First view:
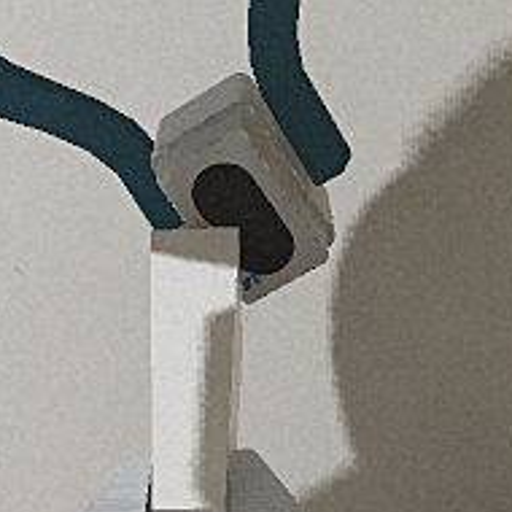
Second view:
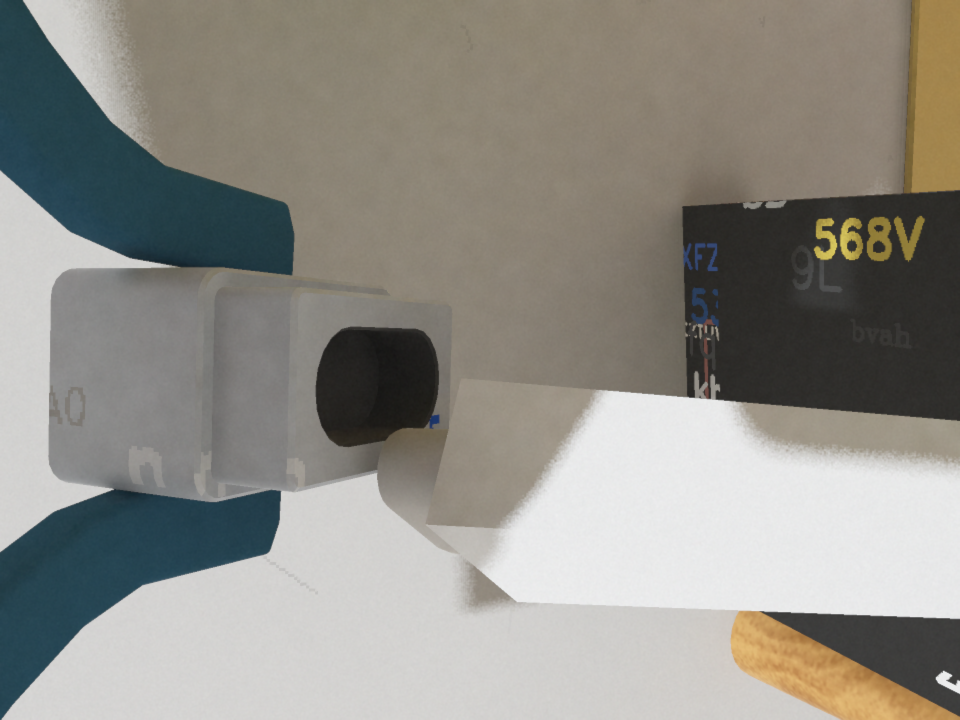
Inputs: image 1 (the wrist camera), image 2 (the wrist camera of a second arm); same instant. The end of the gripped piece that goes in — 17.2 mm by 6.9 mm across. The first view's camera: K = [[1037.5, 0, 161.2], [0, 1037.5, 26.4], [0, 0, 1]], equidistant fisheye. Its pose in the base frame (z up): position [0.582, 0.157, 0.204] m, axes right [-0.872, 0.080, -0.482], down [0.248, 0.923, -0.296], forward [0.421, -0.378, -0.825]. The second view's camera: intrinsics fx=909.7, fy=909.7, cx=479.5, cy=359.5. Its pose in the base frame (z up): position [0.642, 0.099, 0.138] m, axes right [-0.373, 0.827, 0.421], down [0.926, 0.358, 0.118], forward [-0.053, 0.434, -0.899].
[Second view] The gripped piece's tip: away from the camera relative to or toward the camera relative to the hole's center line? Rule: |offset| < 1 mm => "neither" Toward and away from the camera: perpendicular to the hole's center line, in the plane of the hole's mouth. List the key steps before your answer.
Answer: The second view: tip at (422, 492), hole at (384, 384)
The first view: tip at (198, 271), hole at (243, 220)
Let g be the gap along the axis, d the offset away from the second view's camera, and s the offset downward in the second view
s ≈ 9.1 mm
In the second view it looks 3.9 mm out along the axis: 0.86 g + 0.52 d - 0.03 s = 3.9
In the first view it looks 7.8 mm out along the axis: 0.41 g + 0.82 d + 0.39 s = 7.8
Solving: g = 2.5 mm, d = 4.0 mm
Final answer: Away

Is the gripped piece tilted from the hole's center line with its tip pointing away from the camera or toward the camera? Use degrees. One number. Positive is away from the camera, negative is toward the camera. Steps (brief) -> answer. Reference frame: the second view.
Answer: If it were straight, the gripped piece would be seen about 62° from end-on
It's seen about 61° from end-on
Its back end leans 62 - 61 = 1° toward the camera, so its tip points away from the camera
Final answer: 1

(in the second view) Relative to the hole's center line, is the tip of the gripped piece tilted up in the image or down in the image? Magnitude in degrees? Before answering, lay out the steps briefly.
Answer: Tip at (422, 492)
30 mm back along its center line: (780, 514)
If it were straight, that would be at (780, 534)
The difference has a component of 19.6 px up in the image
At about 13.73 px/mm, that's 19.6 / 13.73 = 1.4 mm
Its back end leans asin(1.4 / 30) = 3° that way, so its tip points down in the image
Final answer: 3° down

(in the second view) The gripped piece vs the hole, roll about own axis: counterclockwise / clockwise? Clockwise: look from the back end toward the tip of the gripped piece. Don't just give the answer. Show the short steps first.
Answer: Across its tip, its midline runs from (414, 528) to (431, 458)
Matched to the hole, that would run from (423, 530) to (422, 455)
So it's rolled about 31° clockwise
Final answer: Clockwise
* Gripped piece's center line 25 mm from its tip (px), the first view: (196, 354)
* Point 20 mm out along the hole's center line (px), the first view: (242, 282)
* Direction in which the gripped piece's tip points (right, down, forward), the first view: [0.04, -0.21, 0.98]
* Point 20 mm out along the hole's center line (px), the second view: (607, 397)
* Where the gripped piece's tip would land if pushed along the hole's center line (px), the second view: (396, 489)
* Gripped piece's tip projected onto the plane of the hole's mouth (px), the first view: (199, 263)
